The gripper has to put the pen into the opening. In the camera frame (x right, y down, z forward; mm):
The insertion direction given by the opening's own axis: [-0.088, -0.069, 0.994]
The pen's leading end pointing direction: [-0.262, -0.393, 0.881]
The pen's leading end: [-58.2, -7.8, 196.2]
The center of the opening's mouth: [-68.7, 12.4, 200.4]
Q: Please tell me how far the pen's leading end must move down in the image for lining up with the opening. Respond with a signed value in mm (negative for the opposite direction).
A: 20.5

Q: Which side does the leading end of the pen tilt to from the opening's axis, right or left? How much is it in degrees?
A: left, 10 degrees

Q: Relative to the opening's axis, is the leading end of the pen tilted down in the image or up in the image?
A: up

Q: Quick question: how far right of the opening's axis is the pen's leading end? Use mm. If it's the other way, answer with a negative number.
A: 10.2
